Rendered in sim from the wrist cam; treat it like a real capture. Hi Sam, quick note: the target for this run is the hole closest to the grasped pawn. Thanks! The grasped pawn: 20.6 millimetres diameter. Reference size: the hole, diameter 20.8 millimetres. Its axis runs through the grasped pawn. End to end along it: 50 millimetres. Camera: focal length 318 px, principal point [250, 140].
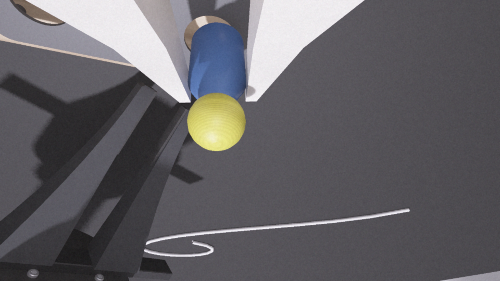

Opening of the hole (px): [210, 39]
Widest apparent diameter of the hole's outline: 52 px
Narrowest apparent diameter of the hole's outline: 44 px
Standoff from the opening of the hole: 3.6 mm
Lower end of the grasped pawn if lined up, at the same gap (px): [210, 44]
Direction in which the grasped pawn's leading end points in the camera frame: [-0.05, -0.79, 0.61]

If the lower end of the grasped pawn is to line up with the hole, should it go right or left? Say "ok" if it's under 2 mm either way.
Left

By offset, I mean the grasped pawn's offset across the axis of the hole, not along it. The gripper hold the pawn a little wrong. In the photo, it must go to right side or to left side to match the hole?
Left side
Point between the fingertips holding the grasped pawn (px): [218, 91]
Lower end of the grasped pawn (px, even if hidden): [217, 45]
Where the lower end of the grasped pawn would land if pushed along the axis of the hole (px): [217, 39]
